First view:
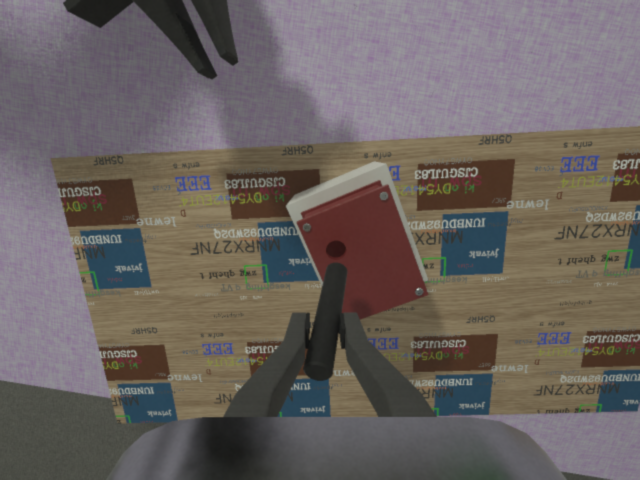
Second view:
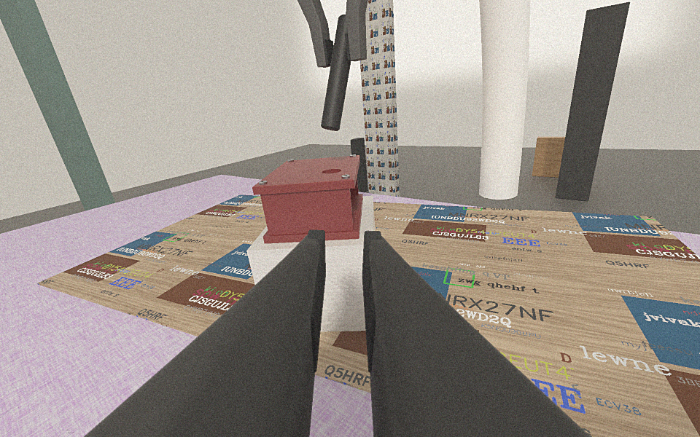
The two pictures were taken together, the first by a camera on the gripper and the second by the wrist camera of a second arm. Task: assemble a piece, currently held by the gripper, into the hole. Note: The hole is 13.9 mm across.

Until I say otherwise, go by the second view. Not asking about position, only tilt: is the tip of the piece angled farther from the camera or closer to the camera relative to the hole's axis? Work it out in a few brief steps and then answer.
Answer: If it were straight, the piece would be seen about 85° from end-on
It's seen about 97° from end-on
Its rear end leans 97 - 85 = 12° farther from the camera, so its tip points closer to the camera
Final answer: Closer

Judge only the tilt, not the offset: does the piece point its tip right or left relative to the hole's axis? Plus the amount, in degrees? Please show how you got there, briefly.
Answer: Tip at (329,129)
50 mm back along its center line: (342,51)
If it were straight, that would be at (320,46)
The difference has a component of 22.0 px right
At about 1.56 px/mm, that's 22.0 / 1.56 = 14.1 mm
Its rear end leans asin(14.1 / 50) = 16° that way, so its tip points left
Final answer: 16° left

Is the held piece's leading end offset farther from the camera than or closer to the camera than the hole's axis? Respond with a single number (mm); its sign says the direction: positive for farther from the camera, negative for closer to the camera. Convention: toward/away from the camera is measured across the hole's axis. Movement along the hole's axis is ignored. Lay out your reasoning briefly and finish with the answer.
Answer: The second view: tip at (329,129), hole at (331,171)
The first view: tip at (336,270), hole at (336,250)
Let g be the gap along the axis, d the offset away from the second view's camera, and s the offset to the right in the second view
s ≈ 2.1 mm
In the second view it looks 28.2 mm out along the axis: 0.98 g + 0.22 d = 28.2
In the first view it looks 11.8 mm out along the axis: 0.29 g + 0.86 d + 0.42 s = 11.8
Solving: g = 28.0 mm, d = 3.2 mm
Final answer: 3.2
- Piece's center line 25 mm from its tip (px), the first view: (331,298)
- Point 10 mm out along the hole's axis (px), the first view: (336,254)
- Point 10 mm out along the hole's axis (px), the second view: (330,157)
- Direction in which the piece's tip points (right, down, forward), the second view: [-0.18, 0.97, 0.15]
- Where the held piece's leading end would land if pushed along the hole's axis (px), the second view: (334,169)
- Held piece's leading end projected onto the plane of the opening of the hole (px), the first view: (335,255)

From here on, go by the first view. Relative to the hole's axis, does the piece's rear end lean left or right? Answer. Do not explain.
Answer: Left
